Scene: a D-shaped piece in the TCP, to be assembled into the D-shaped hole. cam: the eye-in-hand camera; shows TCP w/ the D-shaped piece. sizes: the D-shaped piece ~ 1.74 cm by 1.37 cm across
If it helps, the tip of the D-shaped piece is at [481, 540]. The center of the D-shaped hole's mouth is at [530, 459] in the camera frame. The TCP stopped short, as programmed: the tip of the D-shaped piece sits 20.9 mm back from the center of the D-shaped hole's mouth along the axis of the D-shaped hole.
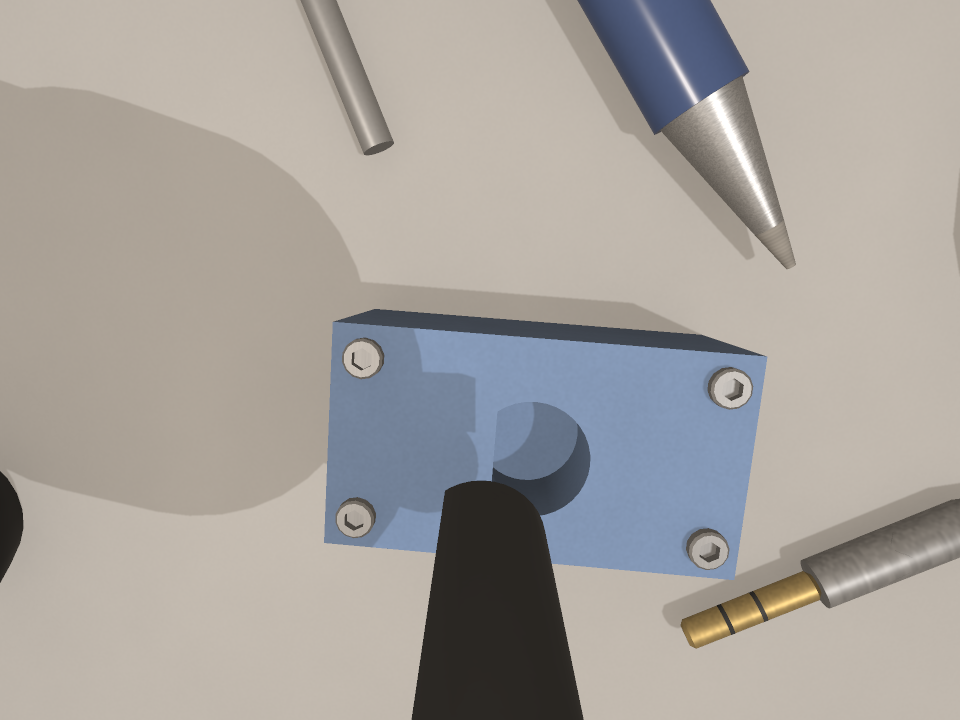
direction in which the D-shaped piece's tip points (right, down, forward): [0.01, -0.21, 0.98]
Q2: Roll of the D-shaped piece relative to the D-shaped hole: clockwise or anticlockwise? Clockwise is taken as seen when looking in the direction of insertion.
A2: anticlockwise
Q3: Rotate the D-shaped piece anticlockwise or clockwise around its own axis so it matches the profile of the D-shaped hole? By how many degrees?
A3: clockwise, 3°
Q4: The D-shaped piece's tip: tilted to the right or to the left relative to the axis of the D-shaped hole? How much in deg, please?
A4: left, 2°
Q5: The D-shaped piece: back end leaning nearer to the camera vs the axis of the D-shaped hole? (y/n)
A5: no
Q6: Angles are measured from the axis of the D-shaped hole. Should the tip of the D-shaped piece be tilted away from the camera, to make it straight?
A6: Yes
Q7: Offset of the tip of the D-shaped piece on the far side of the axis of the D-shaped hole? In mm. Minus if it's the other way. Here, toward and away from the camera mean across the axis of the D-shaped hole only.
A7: 4.5
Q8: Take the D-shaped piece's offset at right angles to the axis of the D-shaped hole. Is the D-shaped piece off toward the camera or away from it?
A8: away
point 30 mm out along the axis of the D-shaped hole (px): [541, 538]
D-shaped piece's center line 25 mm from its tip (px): [480, 673]
